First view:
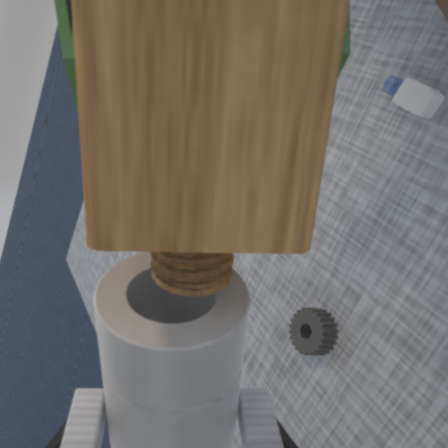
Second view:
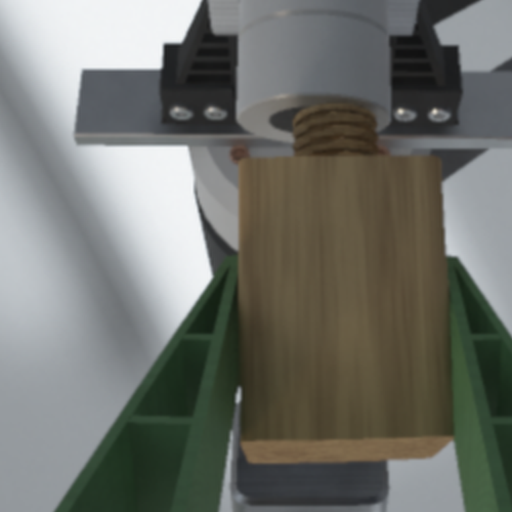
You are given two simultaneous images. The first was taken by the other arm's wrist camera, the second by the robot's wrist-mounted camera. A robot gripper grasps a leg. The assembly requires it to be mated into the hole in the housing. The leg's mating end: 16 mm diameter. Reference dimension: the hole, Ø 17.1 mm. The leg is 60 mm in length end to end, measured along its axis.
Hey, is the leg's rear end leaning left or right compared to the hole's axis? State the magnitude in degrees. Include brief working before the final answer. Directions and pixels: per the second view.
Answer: Tip at (334, 119)
50 mm back along its center line: (342, 390)
If it were straight, that would be at (336, 394)
The difference has a component of 6.0 px right
At about 5.87 px/mm, that's 6.0 / 5.87 = 1.0 mm
Its rear end leans asin(1.0 / 50) = 1° that way, so its tip points left
Final answer: right, 1°
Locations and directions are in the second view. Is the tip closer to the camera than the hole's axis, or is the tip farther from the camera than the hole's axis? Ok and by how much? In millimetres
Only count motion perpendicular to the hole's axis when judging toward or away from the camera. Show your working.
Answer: The second view: tip at (334, 119), hole at (313, 121)
The first view: tip at (191, 275), hole at (171, 291)
Let g be the gap along the axis, d the offset away from the second view's camera, and s the offset to the right in the second view
s ≈ 3.9 mm
In the second view it looks -0.3 mm out along the axis: 0.95 g + 0.32 d = -0.3
In the first view it looks 3.2 mm out along the axis: 0.77 g - 0.64 d + 0.02 s = 3.2
Solving: g = 0.9 mm, d = -3.7 mm
Final answer: closer, 3.7 mm
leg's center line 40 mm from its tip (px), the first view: (201, 52)
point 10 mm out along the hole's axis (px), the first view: (171, 247)
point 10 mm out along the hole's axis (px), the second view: (313, 172)
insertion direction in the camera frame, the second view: [-0.01, -0.95, 0.31]
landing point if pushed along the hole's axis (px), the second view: (334, 114)
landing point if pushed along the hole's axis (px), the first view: (191, 279)
